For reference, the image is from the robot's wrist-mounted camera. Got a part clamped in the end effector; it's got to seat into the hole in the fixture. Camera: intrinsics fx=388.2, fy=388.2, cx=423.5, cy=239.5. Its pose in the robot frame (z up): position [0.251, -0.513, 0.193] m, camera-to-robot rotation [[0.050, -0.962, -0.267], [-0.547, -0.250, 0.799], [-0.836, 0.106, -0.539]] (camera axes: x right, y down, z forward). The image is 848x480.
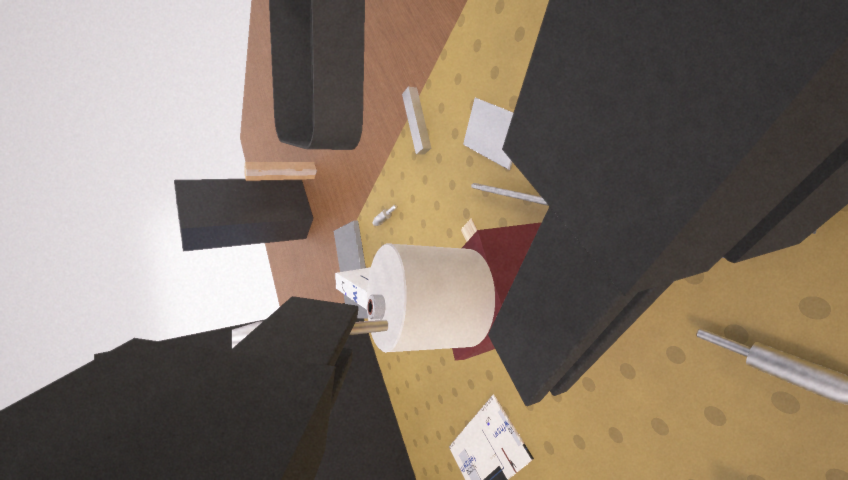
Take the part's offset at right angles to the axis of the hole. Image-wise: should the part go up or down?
Up
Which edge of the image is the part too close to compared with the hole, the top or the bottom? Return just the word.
bottom
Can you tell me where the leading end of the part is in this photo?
(387, 325)
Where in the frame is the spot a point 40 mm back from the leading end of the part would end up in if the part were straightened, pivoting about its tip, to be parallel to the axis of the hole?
(261, 328)
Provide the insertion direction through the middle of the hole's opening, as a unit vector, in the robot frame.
[-0.14, -0.15, -0.98]
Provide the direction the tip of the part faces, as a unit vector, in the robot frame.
[-0.09, -0.12, -0.99]
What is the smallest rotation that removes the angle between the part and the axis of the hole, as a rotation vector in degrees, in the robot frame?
[-2, 3, 0]
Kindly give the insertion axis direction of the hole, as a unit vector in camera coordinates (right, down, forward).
[0.89, 0.07, 0.44]
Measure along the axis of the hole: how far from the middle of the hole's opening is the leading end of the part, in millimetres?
1.5 mm
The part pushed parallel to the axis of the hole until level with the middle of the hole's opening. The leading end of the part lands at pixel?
(391, 324)
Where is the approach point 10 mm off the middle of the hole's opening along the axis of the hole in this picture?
(345, 307)
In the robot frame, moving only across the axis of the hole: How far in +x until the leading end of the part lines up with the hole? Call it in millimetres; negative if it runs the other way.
-3.9
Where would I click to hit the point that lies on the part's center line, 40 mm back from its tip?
(261, 337)
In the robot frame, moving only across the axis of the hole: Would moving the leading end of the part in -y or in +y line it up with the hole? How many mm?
+y, 23.5 mm
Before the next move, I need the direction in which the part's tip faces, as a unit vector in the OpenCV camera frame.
[0.89, 0.01, 0.46]
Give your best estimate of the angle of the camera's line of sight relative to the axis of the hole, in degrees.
71.3°
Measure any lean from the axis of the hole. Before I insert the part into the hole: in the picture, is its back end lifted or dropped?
Dropped
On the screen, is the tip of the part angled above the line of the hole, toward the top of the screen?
Yes
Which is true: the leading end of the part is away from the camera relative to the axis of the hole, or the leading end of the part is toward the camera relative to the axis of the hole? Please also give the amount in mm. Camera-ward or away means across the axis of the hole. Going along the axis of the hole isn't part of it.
Toward, 23.1 mm
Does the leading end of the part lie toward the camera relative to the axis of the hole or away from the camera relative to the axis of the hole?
Toward
